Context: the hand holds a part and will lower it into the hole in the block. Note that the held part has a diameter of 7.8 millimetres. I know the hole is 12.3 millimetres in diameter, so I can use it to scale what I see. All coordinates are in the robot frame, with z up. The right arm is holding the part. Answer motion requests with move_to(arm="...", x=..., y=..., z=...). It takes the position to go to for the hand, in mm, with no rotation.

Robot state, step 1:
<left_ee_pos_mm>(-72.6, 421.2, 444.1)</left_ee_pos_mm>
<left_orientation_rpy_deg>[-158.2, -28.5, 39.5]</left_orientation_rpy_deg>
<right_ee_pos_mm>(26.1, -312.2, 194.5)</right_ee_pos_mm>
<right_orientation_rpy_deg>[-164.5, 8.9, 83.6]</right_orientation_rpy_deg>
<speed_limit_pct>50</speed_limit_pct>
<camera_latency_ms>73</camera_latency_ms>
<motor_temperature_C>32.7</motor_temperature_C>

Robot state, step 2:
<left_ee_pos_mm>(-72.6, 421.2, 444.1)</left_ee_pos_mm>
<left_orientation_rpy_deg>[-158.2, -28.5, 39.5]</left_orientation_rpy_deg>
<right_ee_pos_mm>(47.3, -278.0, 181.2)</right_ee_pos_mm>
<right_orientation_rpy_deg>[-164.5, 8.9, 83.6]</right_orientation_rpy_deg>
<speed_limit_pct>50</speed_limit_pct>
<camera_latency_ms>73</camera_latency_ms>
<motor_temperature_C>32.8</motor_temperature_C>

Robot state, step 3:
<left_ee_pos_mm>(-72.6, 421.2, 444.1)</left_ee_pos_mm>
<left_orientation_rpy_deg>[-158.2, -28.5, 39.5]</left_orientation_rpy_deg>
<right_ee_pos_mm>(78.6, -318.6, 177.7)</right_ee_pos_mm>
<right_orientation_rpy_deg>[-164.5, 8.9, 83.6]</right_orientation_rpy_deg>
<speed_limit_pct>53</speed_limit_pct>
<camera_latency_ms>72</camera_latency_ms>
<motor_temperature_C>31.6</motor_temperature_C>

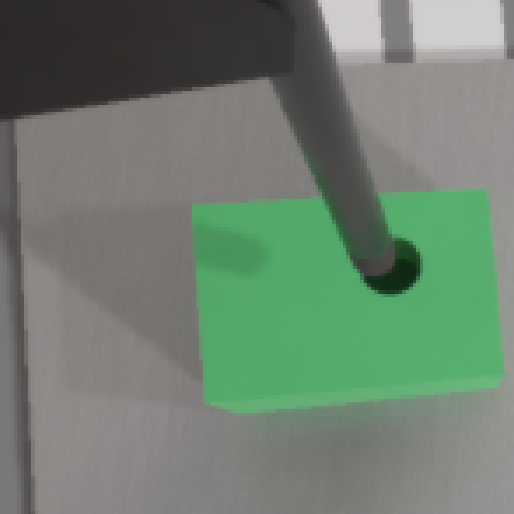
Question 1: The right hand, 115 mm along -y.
move_to(arm="right", x=78.6, y=-433.6, z=177.7)

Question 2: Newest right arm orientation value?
[-164.5, 8.9, 83.6]
